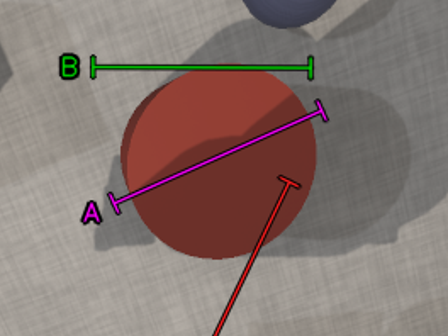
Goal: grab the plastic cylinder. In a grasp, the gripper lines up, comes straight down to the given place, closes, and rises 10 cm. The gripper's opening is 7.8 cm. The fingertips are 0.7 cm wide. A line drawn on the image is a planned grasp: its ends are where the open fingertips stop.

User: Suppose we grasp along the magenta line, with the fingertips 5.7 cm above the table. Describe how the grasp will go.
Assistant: It's held firmly, and lifts cleanly.
